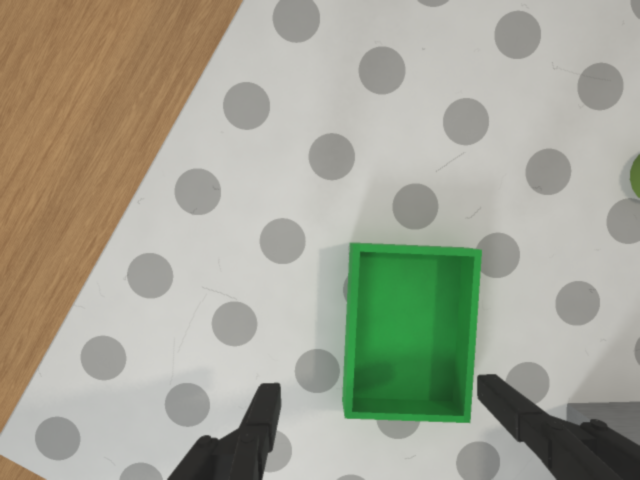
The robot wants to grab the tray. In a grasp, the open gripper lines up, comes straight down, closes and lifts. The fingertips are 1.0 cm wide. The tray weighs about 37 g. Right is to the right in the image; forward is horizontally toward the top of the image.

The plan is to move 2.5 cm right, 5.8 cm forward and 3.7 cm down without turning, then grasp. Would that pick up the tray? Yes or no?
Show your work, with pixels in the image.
Open fingertips: (329, 265) and (487, 259)
Their height above the table: 0.6 cm
Way in: clear.
The fingers overlap it by 1.2 cm from their tips.
Width at the pads: 7.2 cm
Once gripped, the pads press on it head-on.
Weight: about 37 g
Center of mass: (406, 327), 4.2 cm horizontally from the middle of where it's gripped
The pads can hold that.
Answer: Yes

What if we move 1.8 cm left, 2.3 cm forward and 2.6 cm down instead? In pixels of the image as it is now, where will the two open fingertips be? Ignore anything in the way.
(253, 329) and (421, 322)

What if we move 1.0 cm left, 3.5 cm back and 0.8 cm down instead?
(264, 453) and (447, 445)

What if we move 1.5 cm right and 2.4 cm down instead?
(312, 371) and (481, 364)

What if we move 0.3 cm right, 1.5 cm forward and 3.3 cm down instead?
(293, 339) and (454, 333)

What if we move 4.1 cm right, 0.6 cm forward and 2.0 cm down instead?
(360, 364) and (532, 357)

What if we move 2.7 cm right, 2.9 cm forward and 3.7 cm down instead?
(334, 313) and (492, 307)
